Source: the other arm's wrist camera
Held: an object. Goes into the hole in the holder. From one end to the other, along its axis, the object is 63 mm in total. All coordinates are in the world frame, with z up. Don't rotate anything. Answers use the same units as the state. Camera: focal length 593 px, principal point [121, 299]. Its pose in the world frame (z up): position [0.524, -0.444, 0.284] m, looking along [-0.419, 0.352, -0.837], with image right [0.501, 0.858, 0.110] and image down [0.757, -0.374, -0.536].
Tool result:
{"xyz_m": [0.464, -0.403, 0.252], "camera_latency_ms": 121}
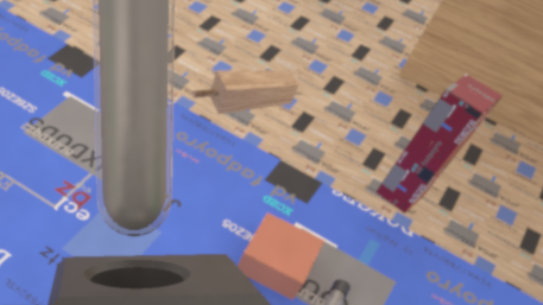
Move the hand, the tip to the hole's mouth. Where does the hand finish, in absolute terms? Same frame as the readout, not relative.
[0.467, -0.404, 0.248]
